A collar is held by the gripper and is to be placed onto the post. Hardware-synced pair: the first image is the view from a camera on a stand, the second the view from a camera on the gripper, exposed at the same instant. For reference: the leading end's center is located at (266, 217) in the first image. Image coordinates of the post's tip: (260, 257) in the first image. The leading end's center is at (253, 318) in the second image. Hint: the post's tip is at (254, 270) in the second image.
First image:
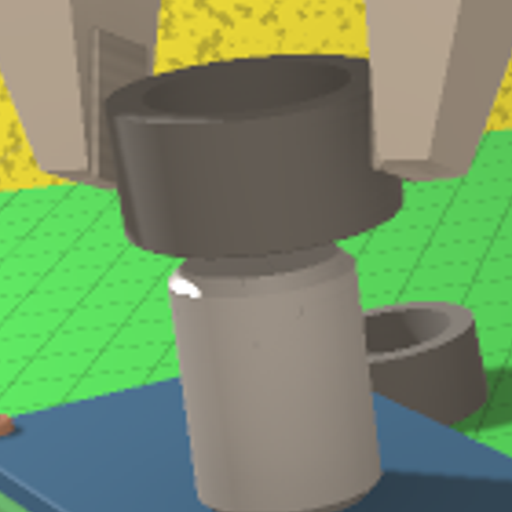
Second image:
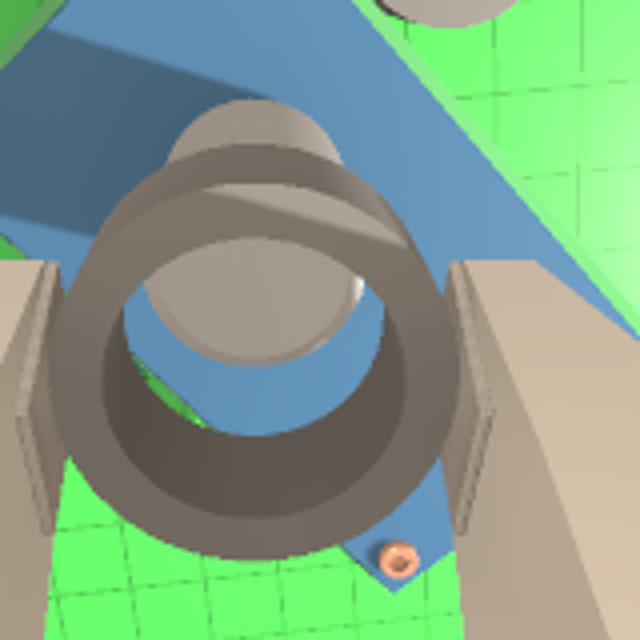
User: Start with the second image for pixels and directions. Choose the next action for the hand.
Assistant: Tilt the collar's tail end 2° away from the camera, pivoting on its leading end. Shift the collar 3.9 mm toward the camera. Then guide it straight on.
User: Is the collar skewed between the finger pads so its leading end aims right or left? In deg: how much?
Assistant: 0°
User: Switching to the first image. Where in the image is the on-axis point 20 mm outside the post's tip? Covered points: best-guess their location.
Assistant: (240, 110)
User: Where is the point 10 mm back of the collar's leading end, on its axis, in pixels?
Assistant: (255, 145)
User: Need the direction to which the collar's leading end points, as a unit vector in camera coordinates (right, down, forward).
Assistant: [0.07, 0.93, 0.35]
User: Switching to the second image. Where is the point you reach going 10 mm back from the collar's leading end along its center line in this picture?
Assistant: (253, 353)
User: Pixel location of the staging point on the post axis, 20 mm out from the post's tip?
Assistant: (254, 343)
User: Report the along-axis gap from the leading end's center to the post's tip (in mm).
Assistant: 4.4
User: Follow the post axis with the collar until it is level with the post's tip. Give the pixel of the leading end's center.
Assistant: (253, 303)
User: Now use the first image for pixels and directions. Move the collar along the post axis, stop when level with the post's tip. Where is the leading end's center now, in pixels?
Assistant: (270, 249)
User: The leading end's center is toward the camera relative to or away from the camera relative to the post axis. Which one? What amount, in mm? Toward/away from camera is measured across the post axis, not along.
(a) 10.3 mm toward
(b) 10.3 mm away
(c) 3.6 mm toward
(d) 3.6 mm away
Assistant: d
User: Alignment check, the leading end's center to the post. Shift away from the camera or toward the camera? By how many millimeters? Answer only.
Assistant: 3.6 mm toward
